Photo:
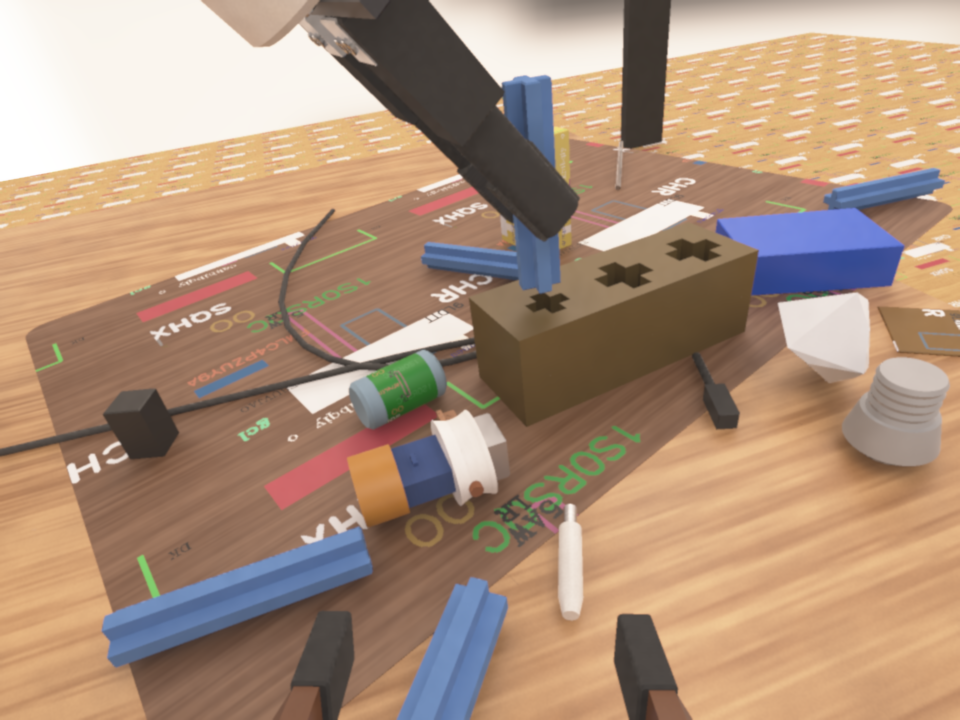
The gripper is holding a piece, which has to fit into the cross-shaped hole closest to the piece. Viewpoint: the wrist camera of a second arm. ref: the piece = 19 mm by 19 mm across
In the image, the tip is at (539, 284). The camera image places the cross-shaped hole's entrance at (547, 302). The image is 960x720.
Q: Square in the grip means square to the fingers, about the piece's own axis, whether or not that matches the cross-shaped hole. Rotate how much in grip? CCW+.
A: +15.2°
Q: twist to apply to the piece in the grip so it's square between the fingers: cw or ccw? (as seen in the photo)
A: ccw
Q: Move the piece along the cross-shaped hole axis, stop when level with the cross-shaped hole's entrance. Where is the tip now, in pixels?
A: (540, 301)
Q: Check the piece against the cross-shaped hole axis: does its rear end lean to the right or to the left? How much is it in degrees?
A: left, 0.5°
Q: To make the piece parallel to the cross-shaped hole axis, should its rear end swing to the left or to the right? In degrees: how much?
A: right, 0.5°
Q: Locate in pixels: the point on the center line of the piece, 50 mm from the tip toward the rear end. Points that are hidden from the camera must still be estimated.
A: (533, 182)
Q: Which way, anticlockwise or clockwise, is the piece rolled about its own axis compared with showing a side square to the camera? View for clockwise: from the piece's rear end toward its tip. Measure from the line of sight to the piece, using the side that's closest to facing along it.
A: anticlockwise
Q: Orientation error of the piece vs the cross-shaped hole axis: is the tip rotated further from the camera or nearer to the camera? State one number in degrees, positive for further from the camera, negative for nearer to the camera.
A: -0.1
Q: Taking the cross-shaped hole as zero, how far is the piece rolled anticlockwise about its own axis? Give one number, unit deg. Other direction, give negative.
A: -15.2
